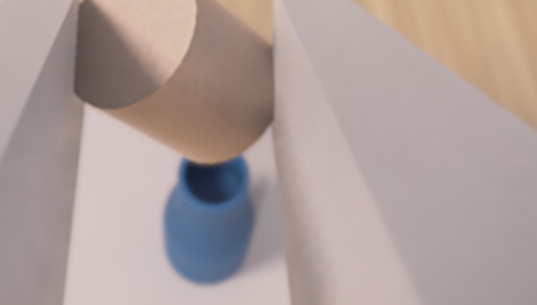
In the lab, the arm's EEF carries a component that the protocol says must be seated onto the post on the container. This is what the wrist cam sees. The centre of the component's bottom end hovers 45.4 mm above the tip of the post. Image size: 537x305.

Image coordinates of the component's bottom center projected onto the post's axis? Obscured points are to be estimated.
(226, 65)
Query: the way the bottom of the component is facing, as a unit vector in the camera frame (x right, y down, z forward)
[0.55, 0.43, 0.72]
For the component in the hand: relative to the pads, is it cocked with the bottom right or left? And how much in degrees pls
right, 33°
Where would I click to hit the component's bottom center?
(220, 94)
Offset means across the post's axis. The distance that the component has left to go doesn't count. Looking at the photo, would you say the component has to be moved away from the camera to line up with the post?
Yes
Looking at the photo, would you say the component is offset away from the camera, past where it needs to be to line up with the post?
No
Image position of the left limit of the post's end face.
(177, 170)
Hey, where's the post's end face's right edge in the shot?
(250, 179)
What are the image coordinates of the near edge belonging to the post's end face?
(209, 211)
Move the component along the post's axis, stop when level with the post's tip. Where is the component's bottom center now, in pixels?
(209, 197)
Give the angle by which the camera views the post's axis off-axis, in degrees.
17°
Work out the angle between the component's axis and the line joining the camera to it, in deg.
38°
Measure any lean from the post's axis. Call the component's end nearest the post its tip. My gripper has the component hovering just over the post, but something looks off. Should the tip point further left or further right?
Further left.
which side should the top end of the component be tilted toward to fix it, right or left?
right
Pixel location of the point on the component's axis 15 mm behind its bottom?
(150, 46)
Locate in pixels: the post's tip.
(213, 174)
